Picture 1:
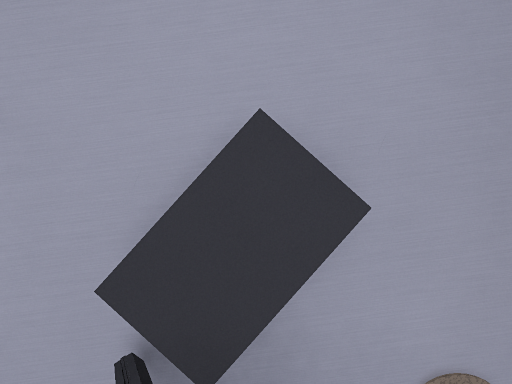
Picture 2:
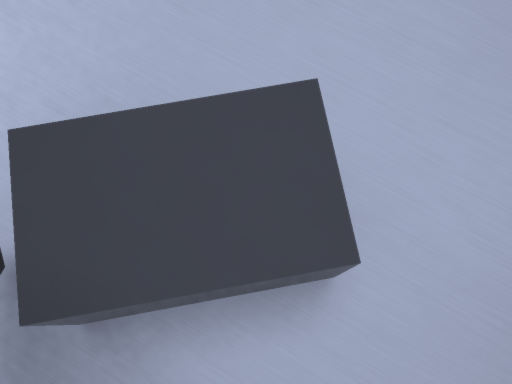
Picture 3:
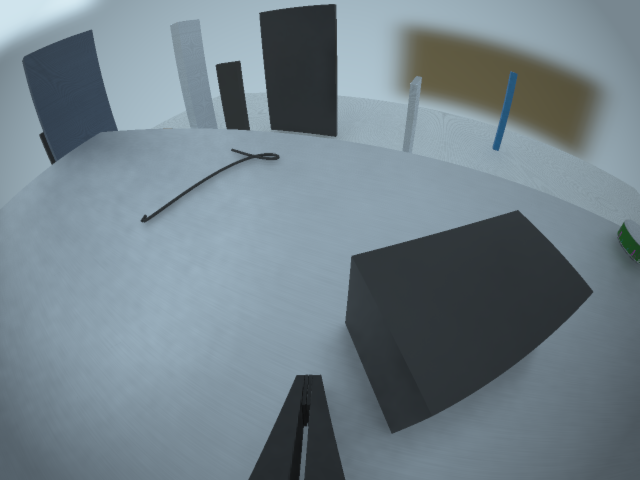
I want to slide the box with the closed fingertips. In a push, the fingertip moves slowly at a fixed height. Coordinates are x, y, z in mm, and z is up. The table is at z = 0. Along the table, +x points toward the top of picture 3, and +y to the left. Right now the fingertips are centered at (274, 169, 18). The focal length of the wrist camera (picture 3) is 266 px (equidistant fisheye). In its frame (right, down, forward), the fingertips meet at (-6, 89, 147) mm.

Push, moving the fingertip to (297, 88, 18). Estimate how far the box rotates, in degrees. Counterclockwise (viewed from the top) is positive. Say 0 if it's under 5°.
0
